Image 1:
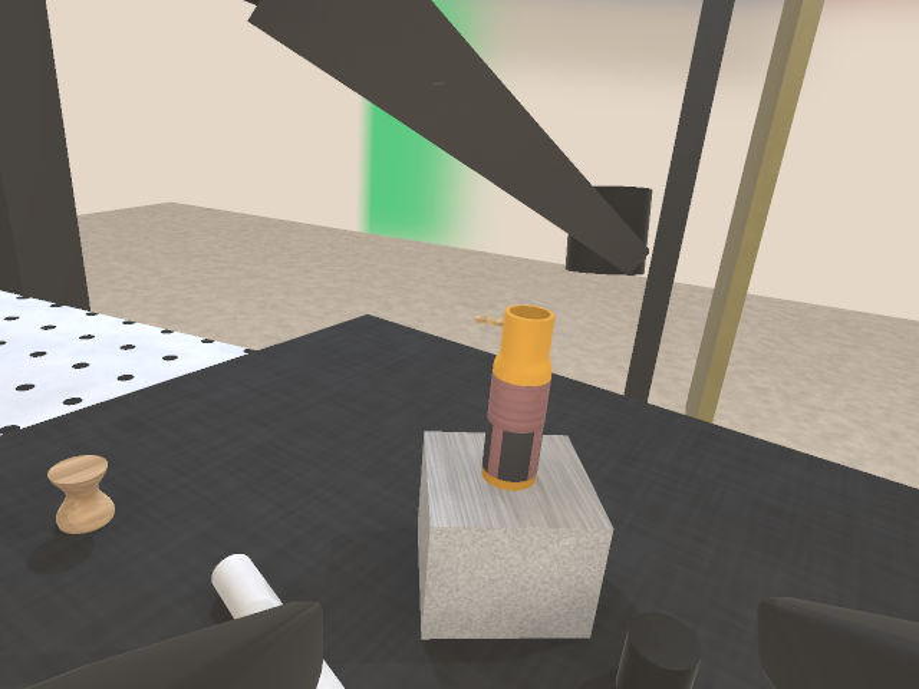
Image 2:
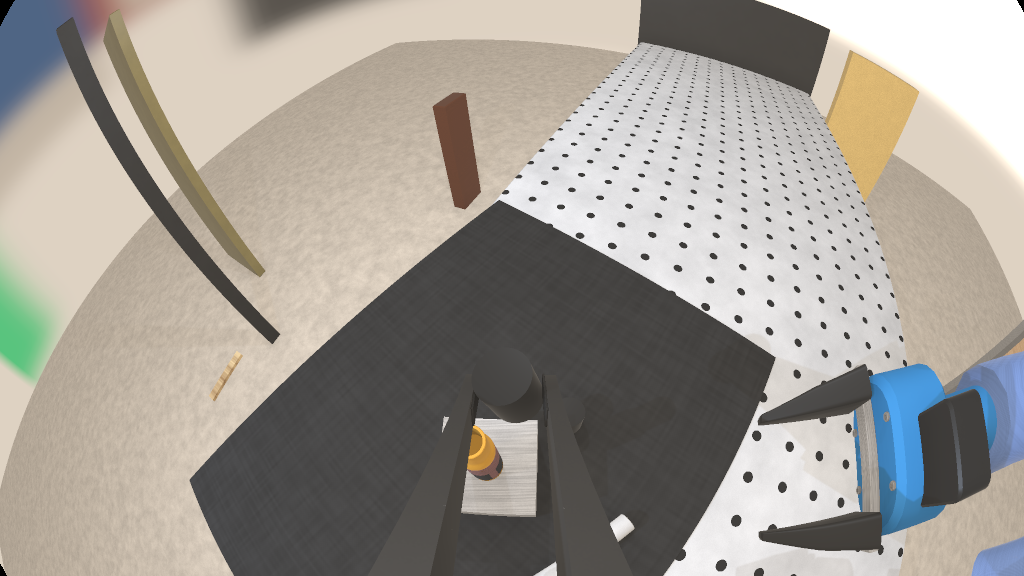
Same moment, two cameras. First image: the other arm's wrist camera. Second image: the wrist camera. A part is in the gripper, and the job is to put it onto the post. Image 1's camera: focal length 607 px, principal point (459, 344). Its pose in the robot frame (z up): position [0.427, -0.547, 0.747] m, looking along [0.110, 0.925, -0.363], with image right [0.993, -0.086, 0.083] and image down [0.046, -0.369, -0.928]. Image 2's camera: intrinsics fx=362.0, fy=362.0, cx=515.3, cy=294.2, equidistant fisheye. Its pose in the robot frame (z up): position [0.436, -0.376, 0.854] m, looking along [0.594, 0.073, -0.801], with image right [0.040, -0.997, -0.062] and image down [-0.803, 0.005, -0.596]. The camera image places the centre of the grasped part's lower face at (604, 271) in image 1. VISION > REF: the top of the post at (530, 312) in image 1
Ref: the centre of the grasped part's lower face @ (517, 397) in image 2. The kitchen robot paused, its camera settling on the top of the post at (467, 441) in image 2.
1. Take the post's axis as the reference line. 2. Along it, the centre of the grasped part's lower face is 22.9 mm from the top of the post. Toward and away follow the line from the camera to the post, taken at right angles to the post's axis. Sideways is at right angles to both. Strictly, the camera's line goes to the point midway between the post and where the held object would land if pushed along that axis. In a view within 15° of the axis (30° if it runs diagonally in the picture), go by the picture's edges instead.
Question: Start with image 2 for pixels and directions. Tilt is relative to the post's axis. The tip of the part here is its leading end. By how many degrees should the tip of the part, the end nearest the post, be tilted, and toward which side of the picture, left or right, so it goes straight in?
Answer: 10° to the left
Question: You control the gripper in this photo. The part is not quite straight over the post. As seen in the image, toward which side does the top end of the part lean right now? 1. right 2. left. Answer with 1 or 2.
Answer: 2
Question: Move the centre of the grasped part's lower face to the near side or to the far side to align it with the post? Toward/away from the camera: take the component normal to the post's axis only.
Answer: Near side
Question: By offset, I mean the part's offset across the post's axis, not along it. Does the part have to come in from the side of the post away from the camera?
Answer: Yes
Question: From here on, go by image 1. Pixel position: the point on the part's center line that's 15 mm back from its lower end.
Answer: (608, 223)
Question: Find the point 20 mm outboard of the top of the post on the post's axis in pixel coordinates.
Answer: (537, 258)
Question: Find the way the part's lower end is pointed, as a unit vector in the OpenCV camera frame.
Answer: [-0.04, 0.98, 0.19]
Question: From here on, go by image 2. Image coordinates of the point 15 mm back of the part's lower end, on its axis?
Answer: (508, 385)
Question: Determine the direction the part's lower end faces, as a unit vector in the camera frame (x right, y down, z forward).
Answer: [0.24, 0.57, 0.79]
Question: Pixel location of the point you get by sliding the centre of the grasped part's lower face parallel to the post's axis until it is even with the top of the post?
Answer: (519, 412)
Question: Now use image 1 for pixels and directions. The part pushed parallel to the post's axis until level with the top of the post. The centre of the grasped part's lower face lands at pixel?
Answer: (592, 339)
